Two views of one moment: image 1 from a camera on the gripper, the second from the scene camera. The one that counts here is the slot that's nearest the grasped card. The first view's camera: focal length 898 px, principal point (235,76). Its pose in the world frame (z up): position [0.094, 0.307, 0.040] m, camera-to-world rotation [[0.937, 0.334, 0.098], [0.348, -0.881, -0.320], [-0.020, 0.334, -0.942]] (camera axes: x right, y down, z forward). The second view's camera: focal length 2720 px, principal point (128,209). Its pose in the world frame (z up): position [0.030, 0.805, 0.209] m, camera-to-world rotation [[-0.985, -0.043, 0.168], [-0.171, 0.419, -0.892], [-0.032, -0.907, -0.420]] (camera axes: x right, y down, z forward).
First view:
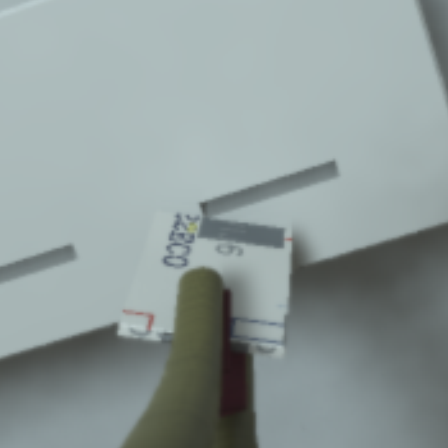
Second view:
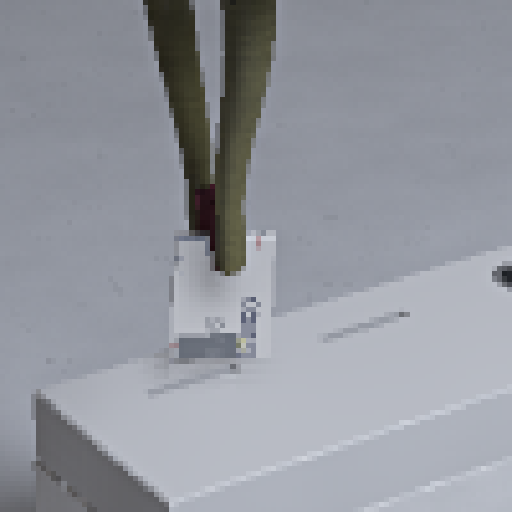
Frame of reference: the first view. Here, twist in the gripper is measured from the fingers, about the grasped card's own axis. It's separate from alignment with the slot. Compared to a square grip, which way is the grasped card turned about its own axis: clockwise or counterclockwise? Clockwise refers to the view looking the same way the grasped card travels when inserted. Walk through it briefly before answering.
Across its leading end, its midline runs from (156,215) to (291,233)
Square in the fingers, that would run from (160,241) to (288,207)
So it's rolled about 26° clockwise
=> Clockwise
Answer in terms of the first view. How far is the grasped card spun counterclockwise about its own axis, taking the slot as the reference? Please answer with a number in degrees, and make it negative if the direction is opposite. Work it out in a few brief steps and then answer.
Across its leading end, its midline runs from (156,215) to (291,233)
Matched to the slot, that would run from (160,241) to (288,207)
So it's rolled about 26° clockwise
=> -26
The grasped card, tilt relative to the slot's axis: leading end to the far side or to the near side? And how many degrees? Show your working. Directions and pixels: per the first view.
If it were straight, the grasped card would be seen about 29° from end-on
It's seen about 32° from end-on
Its rear end leans 32 - 29 = 3° to the far side, so its leading end points to the near side
=> 3° to the near side
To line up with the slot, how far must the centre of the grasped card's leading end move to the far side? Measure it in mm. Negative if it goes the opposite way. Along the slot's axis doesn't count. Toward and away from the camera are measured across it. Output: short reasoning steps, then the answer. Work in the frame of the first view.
The first view: leading end at (223,224), slot at (269,190)
The second view: leading end at (219,357), slot at (192,380)
Let g be the gap along the axis, d the offset away from the first view's camera, and s the offset to the right in the first view
s ≈ -7.8 mm
In the first view it looks 5.8 mm out along the axis: 0.45 g + 0.89 d + 0.05 s = 5.8
In the second view it looks 5.2 mm out along the axis: 0.88 g + 0.47 d - 0.09 s = 5.2
Solving: g = 1.9 mm, d = 6.0 mm
=> -6.0
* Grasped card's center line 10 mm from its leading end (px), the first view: (217,256)
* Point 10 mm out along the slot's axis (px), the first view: (270,217)
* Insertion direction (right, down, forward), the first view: [0.02, -0.33, 0.94]
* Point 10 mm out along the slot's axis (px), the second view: (191,342)
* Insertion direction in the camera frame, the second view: [0.03, 0.91, 0.42]
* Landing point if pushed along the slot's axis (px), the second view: (220,364)
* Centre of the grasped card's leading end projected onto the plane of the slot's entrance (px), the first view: (224,219)
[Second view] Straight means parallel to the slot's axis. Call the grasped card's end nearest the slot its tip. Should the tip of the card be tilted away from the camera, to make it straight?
Yes
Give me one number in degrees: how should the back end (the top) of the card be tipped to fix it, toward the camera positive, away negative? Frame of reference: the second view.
+3°
